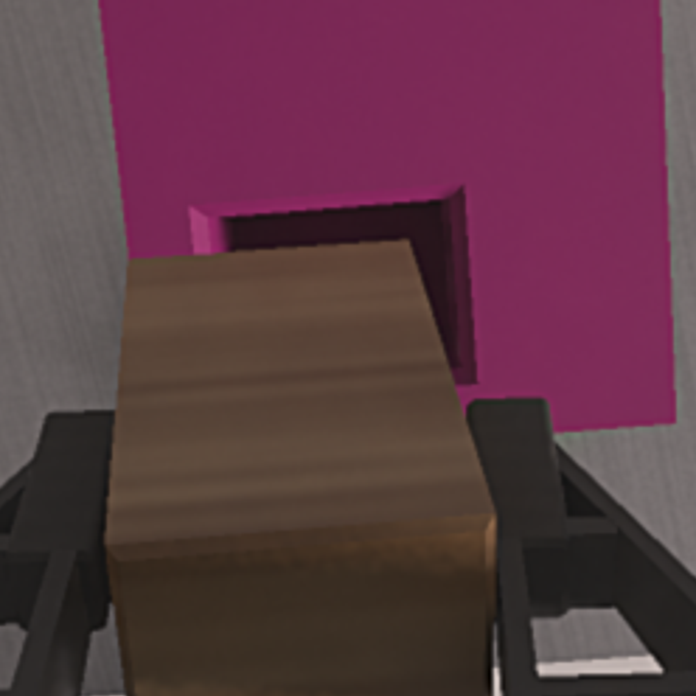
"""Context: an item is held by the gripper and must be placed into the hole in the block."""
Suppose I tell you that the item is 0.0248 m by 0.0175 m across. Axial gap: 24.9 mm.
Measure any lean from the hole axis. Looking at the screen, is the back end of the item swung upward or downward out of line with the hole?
downward

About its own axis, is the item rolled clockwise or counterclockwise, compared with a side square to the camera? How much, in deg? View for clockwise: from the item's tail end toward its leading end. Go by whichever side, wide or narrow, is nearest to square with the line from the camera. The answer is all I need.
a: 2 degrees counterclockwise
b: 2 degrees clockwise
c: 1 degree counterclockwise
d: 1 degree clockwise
b

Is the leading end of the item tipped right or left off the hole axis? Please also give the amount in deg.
6 degrees left

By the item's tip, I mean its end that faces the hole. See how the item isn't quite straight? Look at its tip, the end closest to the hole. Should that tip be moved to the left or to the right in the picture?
Right

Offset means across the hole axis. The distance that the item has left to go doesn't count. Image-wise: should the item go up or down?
Down

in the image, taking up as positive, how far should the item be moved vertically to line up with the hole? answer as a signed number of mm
-0.6 mm

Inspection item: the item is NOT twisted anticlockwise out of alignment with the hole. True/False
True

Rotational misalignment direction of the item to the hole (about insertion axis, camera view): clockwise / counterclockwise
clockwise

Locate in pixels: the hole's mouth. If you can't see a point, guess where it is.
(335, 296)

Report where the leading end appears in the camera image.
(274, 334)

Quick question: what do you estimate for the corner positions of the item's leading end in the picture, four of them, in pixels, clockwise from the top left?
(137, 263), (398, 245), (402, 400), (154, 419)

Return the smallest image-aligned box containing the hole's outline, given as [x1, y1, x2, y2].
[205, 199, 462, 390]

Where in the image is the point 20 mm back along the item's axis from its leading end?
(286, 443)

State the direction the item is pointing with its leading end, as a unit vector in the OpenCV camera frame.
[-0.11, -0.48, 0.87]

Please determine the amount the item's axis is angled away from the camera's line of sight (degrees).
26

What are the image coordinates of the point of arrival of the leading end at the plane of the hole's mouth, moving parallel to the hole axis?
(288, 290)
